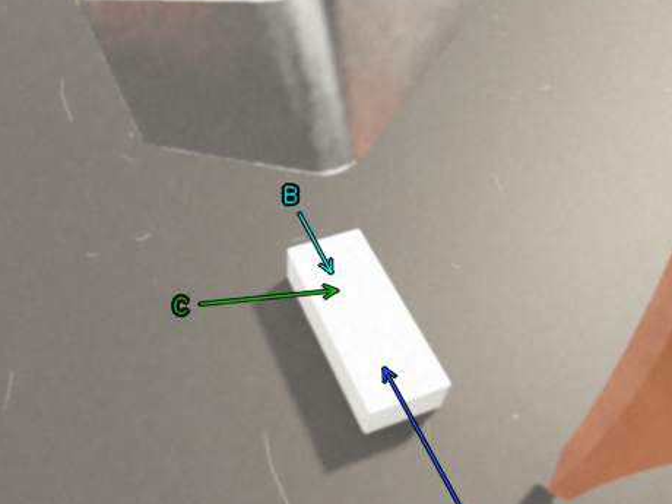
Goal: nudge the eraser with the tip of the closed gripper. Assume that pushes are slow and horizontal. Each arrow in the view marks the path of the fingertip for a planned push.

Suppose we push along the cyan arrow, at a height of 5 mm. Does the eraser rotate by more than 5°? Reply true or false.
false
